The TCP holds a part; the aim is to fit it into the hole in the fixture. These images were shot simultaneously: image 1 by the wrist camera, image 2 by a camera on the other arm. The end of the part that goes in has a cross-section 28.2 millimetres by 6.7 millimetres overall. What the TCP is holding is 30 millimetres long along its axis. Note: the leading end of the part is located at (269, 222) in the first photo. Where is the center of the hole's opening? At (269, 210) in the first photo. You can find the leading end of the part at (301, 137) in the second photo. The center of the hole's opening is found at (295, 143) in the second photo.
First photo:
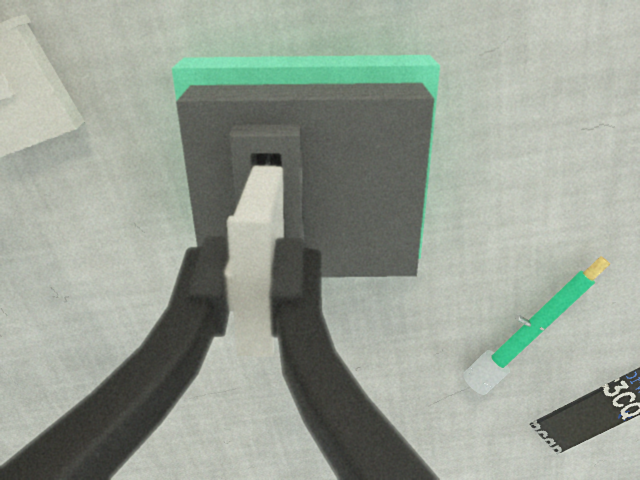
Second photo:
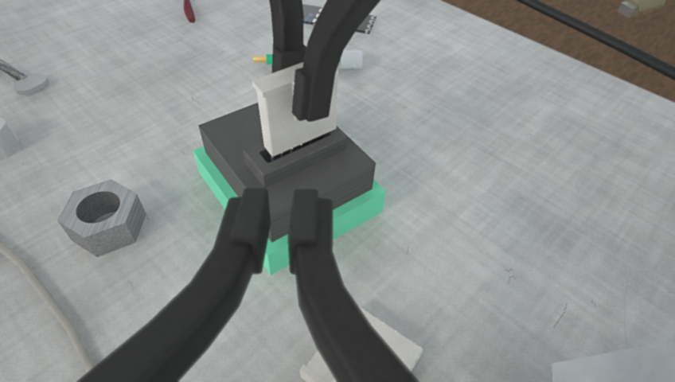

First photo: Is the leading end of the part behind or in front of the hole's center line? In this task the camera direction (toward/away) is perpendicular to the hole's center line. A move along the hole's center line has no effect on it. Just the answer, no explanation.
Behind

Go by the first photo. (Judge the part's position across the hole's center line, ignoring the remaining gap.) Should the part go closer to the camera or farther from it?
Closer

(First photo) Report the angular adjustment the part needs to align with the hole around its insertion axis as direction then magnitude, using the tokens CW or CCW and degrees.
CCW 1.7

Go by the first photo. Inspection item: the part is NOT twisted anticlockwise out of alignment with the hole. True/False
True

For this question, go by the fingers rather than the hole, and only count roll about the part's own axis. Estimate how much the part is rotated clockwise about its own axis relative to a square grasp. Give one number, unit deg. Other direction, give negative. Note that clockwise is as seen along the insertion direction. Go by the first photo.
0.0

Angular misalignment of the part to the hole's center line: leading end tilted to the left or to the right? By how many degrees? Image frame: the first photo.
2.0° right

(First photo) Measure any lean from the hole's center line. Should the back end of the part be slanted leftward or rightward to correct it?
It should be slanted rightward.

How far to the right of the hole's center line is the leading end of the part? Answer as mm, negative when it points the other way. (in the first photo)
0

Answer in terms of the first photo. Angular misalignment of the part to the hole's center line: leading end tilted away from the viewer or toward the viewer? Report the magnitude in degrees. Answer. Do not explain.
1.2° away

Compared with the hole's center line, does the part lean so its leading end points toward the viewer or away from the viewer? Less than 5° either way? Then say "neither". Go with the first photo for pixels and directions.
neither
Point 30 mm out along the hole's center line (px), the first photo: (257, 282)
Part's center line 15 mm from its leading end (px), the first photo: (261, 254)
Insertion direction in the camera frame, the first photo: [-0.01, -0.50, 0.87]
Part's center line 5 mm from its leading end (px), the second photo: (300, 127)
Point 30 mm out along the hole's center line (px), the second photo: (292, 76)
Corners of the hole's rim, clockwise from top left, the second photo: (258, 152), (321, 124), (331, 134), (267, 163)
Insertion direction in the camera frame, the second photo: [-0.03, 0.66, 0.75]
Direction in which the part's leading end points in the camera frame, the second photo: [-0.03, 0.63, 0.78]
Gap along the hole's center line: 2 mm
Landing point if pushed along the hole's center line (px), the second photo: (301, 141)
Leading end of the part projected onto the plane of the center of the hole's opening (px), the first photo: (269, 219)

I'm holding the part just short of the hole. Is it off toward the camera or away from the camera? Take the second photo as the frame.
It's off away from the camera.

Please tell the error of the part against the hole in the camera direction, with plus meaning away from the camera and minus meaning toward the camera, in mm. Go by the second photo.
+1 mm
